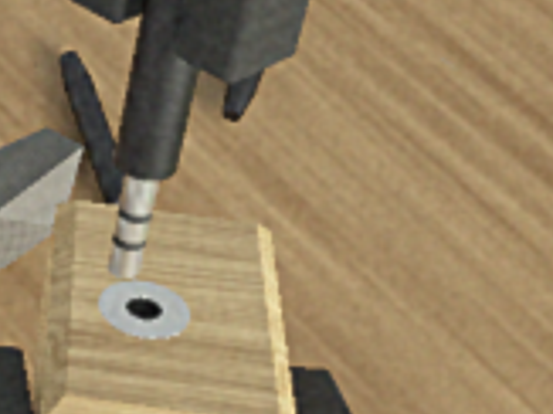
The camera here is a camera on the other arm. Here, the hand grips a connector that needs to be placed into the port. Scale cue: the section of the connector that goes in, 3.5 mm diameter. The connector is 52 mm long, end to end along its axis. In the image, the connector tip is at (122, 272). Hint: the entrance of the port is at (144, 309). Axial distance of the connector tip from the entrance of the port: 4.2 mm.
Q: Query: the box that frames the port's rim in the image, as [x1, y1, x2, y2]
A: [126, 297, 162, 320]
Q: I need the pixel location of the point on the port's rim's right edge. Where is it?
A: (162, 312)
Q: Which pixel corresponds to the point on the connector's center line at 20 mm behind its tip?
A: (155, 113)
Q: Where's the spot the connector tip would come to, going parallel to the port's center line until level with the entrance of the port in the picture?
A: (116, 302)
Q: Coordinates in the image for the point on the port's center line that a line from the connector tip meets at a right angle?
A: (150, 278)
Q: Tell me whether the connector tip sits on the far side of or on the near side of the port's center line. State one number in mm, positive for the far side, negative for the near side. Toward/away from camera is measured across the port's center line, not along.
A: 0.1
